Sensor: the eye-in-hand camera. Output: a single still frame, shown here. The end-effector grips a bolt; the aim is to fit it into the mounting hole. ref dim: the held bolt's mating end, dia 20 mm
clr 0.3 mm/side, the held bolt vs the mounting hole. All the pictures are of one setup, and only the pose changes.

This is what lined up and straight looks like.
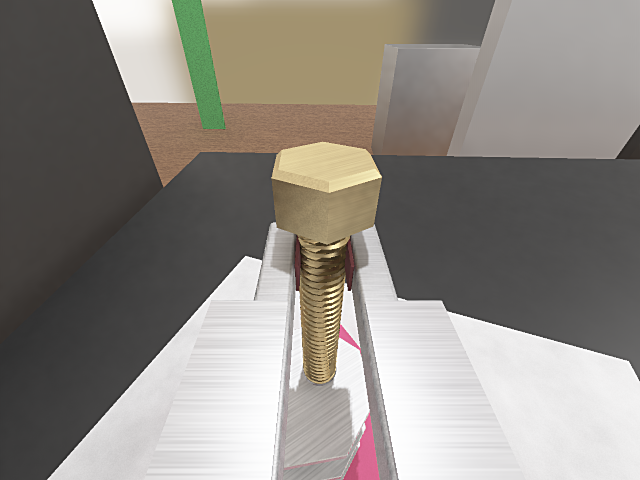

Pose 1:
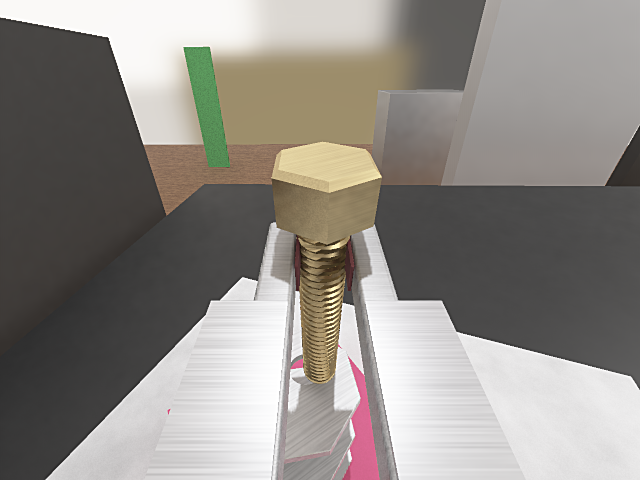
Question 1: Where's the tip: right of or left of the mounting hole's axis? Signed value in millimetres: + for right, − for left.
8
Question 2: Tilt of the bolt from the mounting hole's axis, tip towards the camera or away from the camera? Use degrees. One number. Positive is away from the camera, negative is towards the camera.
7
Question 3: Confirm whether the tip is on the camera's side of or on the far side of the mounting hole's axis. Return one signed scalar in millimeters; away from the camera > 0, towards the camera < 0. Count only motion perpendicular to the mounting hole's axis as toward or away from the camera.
-1
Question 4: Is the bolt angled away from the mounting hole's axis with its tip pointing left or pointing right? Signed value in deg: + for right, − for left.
0
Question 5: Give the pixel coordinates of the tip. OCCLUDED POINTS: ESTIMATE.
x=319, y=368

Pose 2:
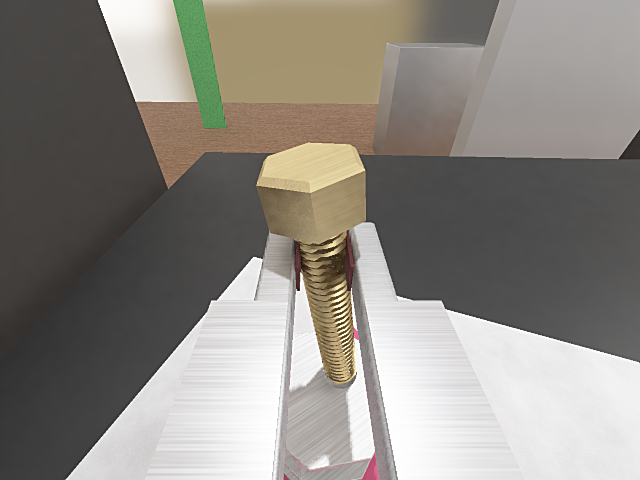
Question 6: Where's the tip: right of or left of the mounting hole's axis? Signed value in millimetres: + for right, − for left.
0
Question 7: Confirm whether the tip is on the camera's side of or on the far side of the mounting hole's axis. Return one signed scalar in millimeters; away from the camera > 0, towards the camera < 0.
0
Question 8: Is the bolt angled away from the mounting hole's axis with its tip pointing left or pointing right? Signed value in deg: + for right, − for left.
8
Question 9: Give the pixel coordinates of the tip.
x=340, y=368

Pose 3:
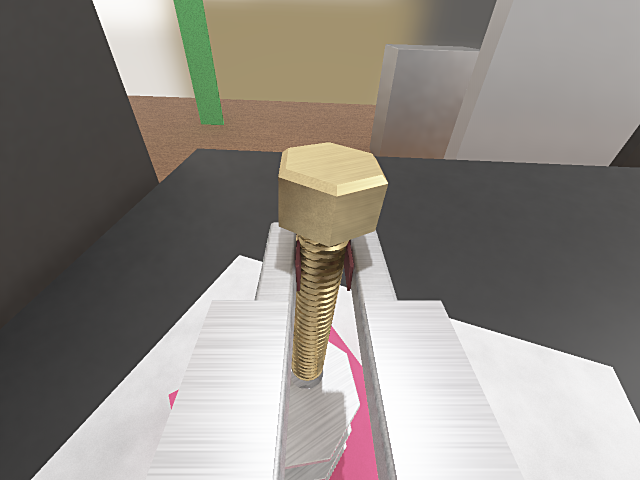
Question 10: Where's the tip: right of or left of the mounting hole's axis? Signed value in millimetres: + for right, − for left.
0
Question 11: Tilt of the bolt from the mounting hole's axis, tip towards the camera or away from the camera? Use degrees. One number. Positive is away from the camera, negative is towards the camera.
1
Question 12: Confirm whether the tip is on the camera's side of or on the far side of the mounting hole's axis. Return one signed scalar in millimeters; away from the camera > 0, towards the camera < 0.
2
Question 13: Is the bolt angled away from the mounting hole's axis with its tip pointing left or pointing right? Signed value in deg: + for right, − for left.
-3
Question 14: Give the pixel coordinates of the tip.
x=306, y=365

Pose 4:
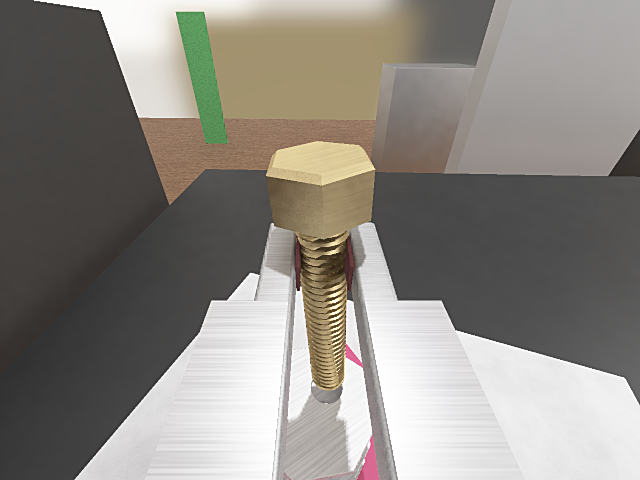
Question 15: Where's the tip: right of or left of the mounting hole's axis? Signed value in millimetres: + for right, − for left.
0
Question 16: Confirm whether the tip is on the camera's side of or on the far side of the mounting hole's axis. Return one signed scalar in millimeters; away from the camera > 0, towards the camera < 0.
-3
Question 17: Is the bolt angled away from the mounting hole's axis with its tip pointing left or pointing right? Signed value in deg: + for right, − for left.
3
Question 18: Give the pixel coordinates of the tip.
x=328, y=374

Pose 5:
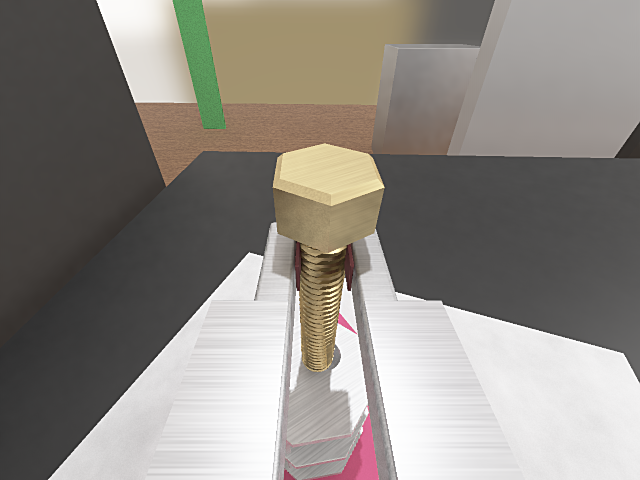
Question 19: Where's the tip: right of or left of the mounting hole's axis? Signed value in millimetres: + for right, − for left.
-5
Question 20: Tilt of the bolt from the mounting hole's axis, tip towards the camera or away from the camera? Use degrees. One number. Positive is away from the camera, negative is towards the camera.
5
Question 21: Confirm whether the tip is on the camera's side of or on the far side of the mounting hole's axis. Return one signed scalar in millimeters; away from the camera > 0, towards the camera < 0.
-2
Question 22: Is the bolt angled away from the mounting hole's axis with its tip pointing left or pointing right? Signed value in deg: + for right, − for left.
-1
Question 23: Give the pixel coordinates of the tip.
x=317, y=356

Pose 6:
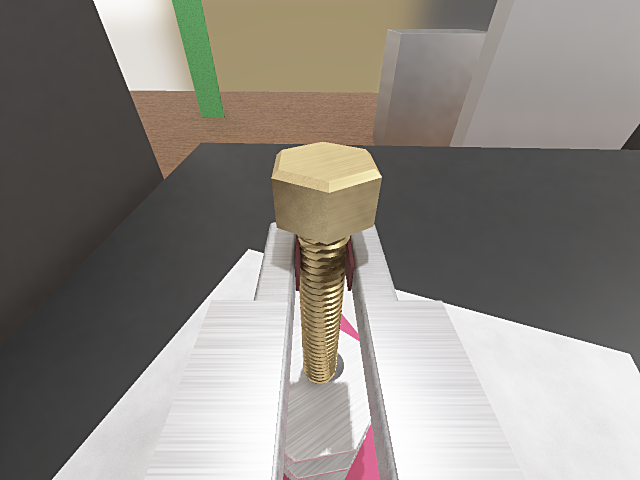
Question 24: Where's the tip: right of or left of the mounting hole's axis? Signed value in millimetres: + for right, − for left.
-5
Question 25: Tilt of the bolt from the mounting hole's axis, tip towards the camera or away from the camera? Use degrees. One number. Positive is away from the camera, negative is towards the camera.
-2
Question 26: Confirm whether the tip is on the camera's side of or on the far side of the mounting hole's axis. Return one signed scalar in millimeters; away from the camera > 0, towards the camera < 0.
-3
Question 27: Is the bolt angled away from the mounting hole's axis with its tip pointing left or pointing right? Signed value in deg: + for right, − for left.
0
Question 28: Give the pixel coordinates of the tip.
x=319, y=368

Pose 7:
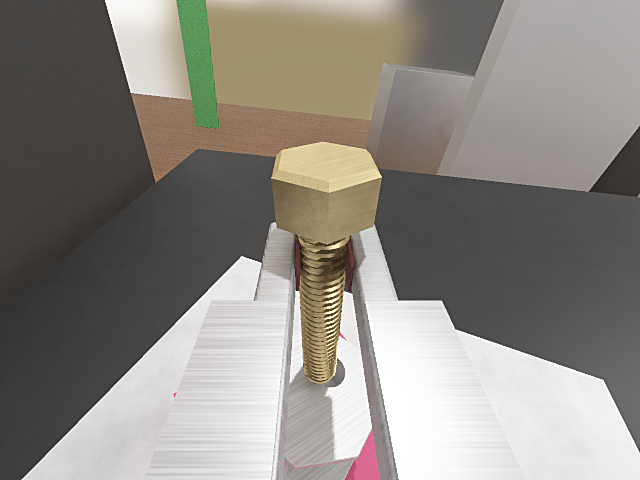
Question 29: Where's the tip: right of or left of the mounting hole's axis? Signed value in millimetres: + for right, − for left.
-6
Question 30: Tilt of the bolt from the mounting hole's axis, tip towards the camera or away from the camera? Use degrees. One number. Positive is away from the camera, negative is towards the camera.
3
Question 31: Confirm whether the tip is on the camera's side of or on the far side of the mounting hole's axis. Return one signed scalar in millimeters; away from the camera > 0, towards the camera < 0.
-2
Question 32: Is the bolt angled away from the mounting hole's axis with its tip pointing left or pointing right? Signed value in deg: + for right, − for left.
5
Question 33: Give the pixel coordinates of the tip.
x=319, y=368
